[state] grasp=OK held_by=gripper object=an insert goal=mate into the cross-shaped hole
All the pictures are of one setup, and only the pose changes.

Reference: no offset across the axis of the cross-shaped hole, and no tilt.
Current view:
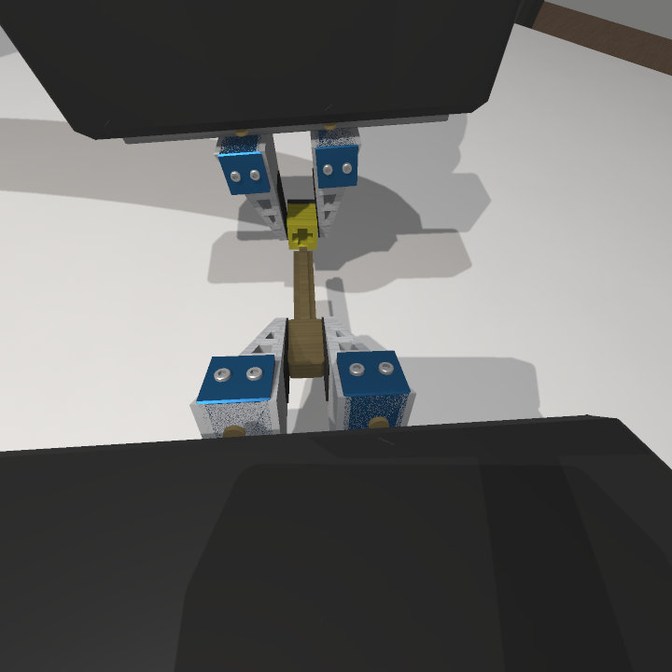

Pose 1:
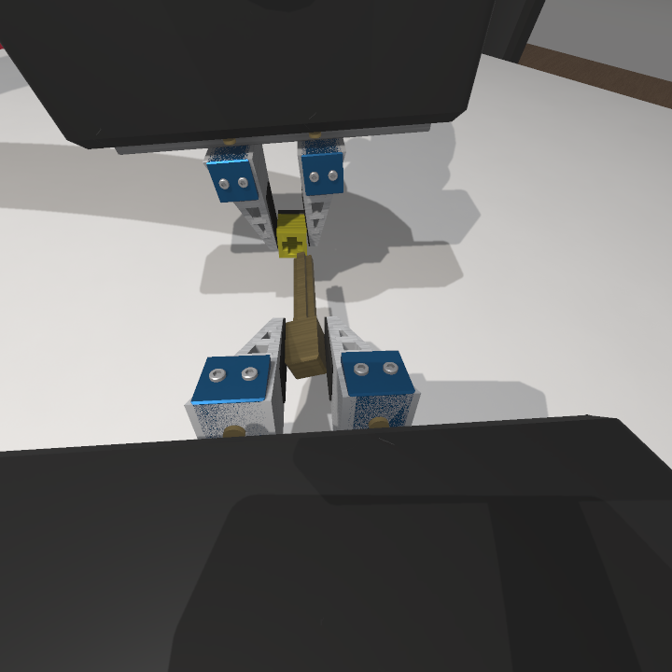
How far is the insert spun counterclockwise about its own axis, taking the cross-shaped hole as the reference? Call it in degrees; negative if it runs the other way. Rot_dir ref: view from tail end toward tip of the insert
16.6

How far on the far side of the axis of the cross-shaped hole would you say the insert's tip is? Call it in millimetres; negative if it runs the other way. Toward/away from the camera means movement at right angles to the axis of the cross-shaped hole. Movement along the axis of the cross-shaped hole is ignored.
0.1

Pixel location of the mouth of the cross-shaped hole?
(292, 246)

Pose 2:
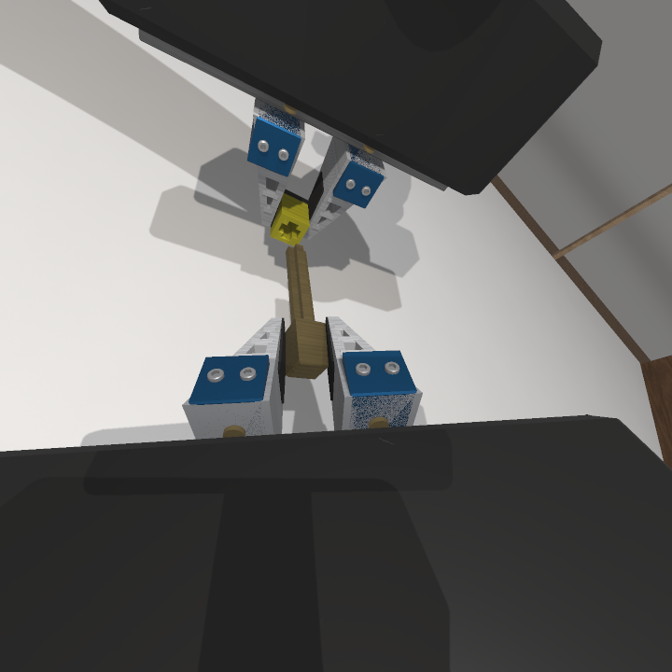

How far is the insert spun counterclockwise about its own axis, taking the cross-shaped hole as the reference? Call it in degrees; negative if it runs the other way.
2.8

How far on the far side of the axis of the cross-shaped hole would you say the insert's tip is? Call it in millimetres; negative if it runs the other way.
1.5

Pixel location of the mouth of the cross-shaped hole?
(289, 231)

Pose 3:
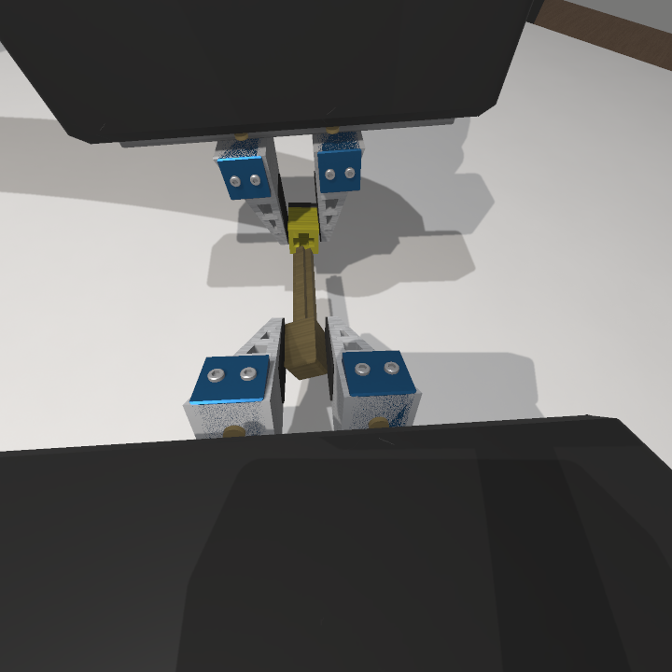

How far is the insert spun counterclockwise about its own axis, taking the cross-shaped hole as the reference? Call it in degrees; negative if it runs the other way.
22.6

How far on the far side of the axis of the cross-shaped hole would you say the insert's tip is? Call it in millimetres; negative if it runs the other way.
0.2

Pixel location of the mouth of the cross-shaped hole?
(303, 242)
